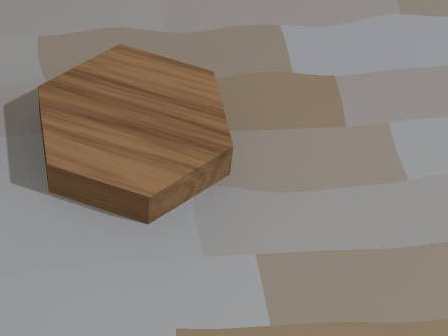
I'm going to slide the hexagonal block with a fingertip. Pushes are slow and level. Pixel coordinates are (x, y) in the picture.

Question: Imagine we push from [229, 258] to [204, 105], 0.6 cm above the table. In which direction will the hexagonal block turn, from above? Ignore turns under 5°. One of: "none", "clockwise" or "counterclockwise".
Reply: counterclockwise
